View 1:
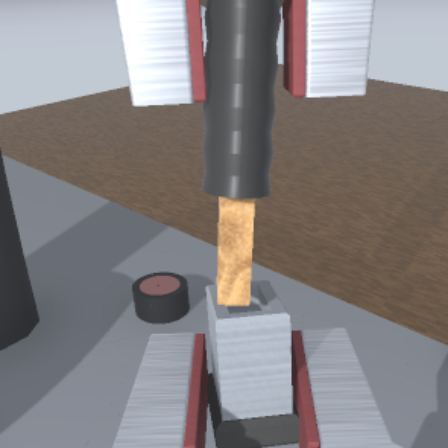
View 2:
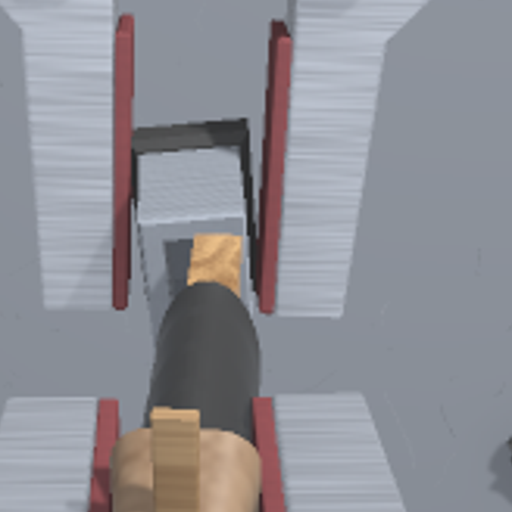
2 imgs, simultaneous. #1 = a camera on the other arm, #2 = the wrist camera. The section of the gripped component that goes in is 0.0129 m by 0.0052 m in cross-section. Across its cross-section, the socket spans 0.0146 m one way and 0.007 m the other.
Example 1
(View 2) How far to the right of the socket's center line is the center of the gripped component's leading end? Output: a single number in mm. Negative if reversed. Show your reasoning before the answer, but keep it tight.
Tip at (218, 281), socket at (199, 294)
Gap along the axis ≈ 1.4 mm
Pushed straight in, it lands at (218, 275)
Its miss has a component of 19.9 px to the right
Scale that way ≈ 8.67 px/mm
Offset = 19.9 / 8.67 = 2.3 mm
So: 2.3

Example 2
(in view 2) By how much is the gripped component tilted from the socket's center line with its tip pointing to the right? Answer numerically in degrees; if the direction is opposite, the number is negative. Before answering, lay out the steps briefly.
Tip at (218, 281)
30 mm back along its center line: (198, 447)
If it were straight, that would be at (229, 436)
The difference has a component of 31.5 px to the left
At about 10.43 px/mm, that's 31.5 / 10.43 = 3.0 mm
Its back end leans asin(3.0 / 30) = 6° that way, so its tip points to the right
So: 6

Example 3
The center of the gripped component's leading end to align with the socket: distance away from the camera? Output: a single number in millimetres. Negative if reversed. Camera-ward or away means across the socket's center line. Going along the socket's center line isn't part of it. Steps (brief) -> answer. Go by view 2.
View 2: tip at (218, 281), socket at (199, 294)
View 1: tip at (232, 295), socket at (244, 298)
Let g be the gap along the axis, d the offset away from view 2's camera, and s the offset to the right in view 2
s ≈ 2.3 mm
In view 2 it looks -1.4 mm out along the axis: 0.5 g + 0.87 d - 0.01 s = -1.4
In view 1 it looks 0.6 mm out along the axis: 0.95 g + 0.31 d - 0.03 s = 0.6
Solving: g = 1.5 mm, d = -2.4 mm
So: 2.4

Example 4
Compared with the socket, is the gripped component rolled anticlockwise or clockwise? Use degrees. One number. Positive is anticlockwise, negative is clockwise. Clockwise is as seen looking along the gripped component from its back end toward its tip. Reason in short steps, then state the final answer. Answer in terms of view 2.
Across its tip, its midline runs from (196, 280) to (239, 282)
Matched to the socket, that would run from (197, 282) to (239, 280)
So it's rolled about 5° clockwise
So: -5

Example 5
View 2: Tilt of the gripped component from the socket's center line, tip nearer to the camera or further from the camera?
nearer

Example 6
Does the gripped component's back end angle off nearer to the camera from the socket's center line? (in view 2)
no

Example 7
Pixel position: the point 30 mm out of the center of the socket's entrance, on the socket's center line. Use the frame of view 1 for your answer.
(234, 111)

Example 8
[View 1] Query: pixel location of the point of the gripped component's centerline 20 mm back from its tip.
(236, 171)

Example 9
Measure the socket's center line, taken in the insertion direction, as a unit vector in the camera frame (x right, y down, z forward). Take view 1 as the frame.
[0.05, 0.91, 0.41]

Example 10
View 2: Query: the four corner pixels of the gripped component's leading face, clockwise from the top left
(196, 233), (240, 235), (239, 326), (197, 324)

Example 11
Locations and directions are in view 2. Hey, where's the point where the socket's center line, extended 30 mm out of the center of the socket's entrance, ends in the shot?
(206, 448)

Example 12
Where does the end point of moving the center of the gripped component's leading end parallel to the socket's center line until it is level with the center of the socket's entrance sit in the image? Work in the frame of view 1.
(232, 303)

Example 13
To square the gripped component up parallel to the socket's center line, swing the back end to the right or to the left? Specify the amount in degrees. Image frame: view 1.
6 deg left

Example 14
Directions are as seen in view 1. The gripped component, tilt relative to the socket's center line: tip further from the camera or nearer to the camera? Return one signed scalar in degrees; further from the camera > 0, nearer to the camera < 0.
-3
